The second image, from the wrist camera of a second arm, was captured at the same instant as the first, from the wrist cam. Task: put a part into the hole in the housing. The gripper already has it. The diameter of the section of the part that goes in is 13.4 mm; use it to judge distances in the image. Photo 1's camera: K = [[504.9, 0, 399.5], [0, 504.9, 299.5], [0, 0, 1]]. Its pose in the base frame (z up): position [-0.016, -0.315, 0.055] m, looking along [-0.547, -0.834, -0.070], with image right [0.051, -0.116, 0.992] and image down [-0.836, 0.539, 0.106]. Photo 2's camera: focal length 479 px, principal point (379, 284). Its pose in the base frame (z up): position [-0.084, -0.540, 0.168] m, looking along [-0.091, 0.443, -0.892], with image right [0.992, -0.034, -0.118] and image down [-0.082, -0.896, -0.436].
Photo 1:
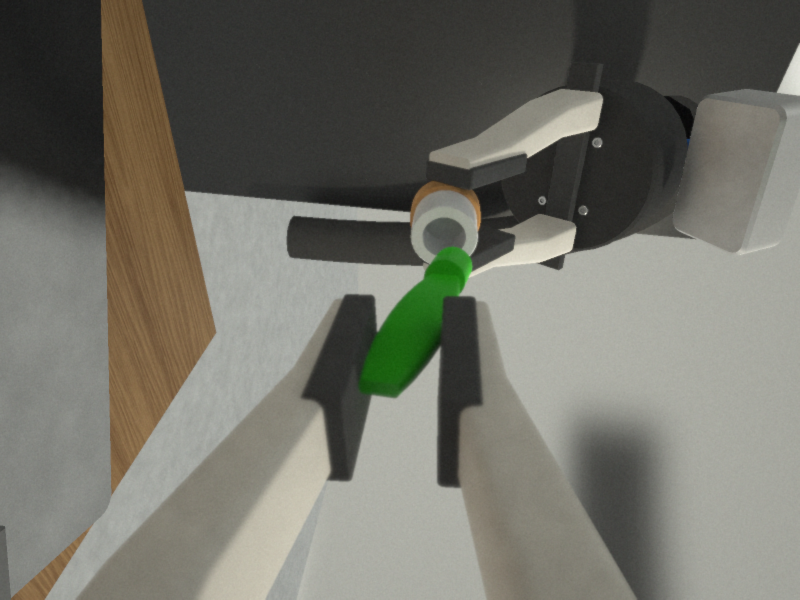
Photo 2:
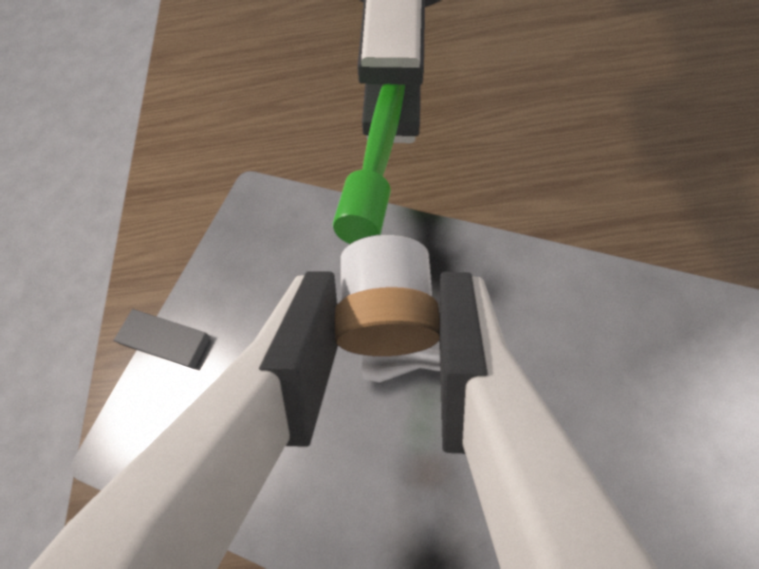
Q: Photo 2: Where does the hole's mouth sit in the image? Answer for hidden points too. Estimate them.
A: (384, 256)
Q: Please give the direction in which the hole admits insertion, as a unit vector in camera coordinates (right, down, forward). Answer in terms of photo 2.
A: [0.04, 0.90, -0.43]
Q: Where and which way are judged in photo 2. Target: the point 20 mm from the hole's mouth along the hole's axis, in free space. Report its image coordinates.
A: (381, 195)
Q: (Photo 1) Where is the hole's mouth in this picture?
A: (444, 237)
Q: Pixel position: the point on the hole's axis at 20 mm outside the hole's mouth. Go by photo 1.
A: (442, 265)
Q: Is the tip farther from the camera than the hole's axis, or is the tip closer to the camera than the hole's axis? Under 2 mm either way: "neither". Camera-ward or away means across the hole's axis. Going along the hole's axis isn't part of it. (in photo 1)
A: Farther
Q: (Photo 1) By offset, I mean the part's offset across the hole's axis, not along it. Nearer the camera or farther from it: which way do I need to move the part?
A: Nearer the camera.
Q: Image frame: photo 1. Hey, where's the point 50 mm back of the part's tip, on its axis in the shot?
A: (420, 319)
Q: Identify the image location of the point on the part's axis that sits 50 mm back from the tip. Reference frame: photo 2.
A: (387, 116)
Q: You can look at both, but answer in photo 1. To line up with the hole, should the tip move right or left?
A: Left
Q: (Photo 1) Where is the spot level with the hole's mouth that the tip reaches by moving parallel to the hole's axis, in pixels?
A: (453, 256)
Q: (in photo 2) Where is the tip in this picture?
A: (356, 231)
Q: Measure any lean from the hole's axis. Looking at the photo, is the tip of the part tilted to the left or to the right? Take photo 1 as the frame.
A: To the right.
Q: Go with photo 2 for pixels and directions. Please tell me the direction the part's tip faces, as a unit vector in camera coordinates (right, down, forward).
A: [-0.18, 0.81, -0.56]
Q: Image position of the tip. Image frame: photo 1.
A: (453, 265)
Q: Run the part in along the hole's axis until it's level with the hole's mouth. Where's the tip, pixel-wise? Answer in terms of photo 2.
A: (356, 252)
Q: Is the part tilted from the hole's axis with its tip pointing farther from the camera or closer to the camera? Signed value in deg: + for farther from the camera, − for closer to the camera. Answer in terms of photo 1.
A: 12
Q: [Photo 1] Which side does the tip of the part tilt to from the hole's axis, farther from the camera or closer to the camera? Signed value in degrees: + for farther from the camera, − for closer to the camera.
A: 12
